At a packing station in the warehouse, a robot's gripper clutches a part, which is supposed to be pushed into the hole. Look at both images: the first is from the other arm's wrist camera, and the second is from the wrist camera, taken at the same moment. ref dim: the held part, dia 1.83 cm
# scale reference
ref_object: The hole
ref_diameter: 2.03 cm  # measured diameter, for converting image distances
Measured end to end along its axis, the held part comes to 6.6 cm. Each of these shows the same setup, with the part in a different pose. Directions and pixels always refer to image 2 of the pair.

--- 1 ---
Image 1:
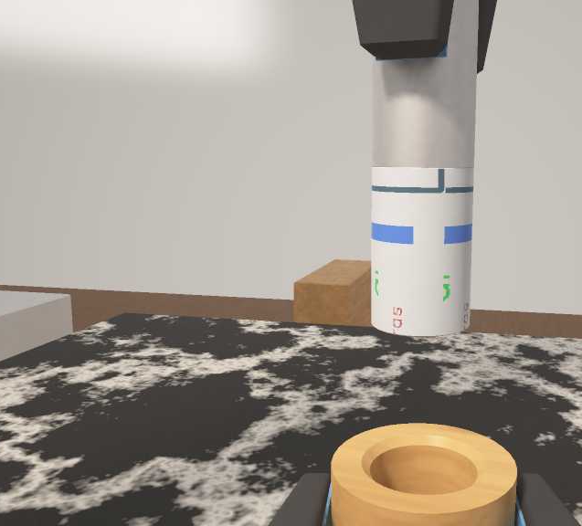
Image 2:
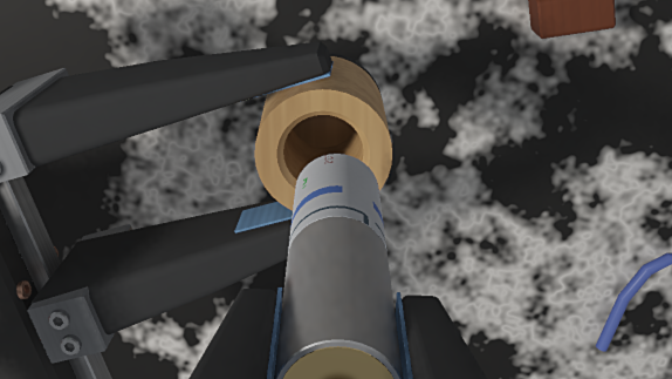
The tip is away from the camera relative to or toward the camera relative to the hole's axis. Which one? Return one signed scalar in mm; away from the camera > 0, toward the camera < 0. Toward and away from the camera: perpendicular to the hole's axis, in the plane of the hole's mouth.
-2.2

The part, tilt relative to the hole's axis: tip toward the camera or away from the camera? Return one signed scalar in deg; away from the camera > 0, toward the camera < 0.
0

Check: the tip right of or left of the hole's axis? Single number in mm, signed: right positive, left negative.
3.1

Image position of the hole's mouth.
(323, 155)

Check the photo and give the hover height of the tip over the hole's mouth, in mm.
25.5

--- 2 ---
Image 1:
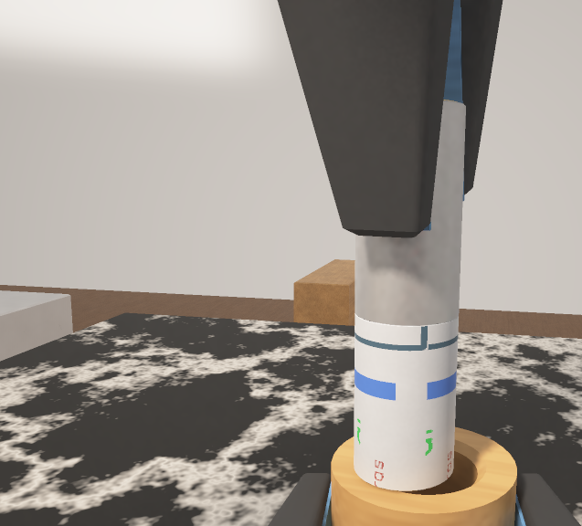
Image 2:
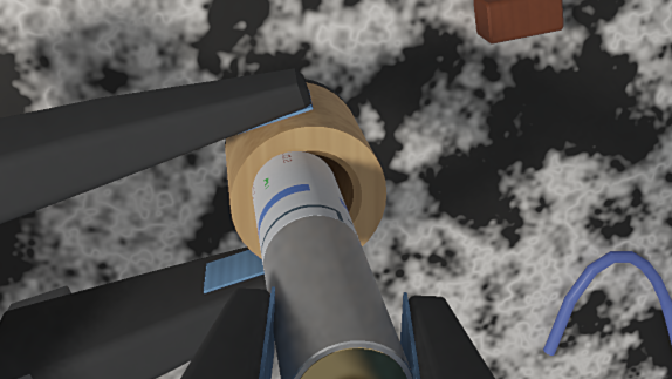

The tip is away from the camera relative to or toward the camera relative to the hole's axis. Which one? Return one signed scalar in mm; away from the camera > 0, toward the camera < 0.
-3.6

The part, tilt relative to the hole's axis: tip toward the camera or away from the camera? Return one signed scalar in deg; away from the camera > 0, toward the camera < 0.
0

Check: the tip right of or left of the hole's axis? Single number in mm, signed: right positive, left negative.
-2.6

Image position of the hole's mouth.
(309, 200)

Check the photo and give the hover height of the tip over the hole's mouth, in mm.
0.2

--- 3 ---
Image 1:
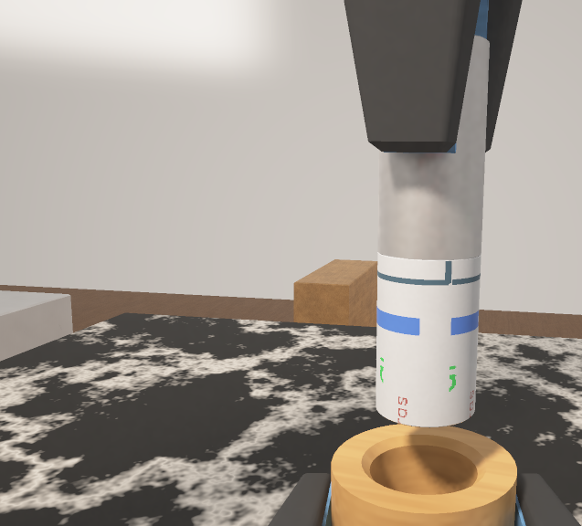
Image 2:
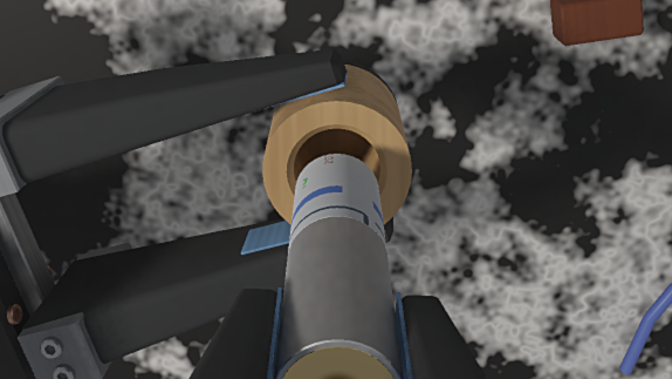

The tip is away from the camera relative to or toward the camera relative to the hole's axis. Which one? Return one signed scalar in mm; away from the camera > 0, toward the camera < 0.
0.0

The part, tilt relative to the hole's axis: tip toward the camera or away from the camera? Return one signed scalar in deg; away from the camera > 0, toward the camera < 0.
0

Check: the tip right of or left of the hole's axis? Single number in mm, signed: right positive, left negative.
0.0

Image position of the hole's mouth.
(336, 172)

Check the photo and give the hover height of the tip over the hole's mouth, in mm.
10.6

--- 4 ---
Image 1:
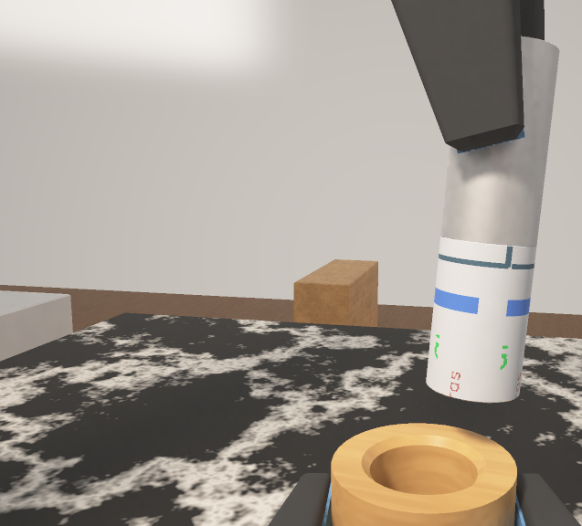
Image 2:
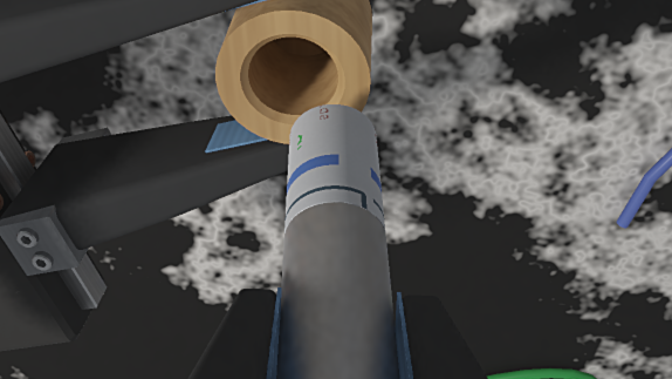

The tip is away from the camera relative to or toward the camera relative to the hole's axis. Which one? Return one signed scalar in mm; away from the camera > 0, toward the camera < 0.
5.2

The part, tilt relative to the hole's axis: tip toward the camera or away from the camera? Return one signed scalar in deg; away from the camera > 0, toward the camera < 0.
-2

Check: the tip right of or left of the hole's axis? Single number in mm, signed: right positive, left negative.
10.6

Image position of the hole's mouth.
(292, 80)

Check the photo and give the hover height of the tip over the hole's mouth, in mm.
12.0

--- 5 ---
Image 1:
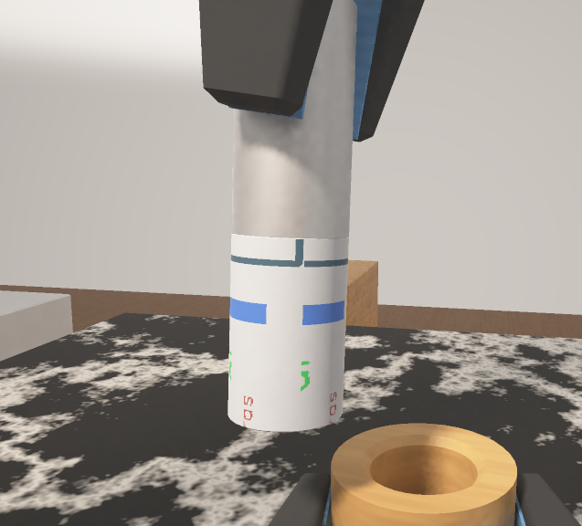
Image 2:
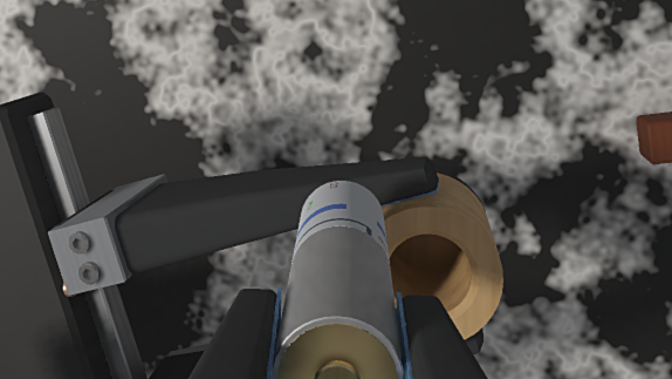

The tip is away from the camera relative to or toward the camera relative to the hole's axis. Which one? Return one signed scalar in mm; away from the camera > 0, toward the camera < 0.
-16.9

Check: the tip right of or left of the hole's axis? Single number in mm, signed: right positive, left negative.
-20.6

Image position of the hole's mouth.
(428, 277)

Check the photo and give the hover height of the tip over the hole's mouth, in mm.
14.6
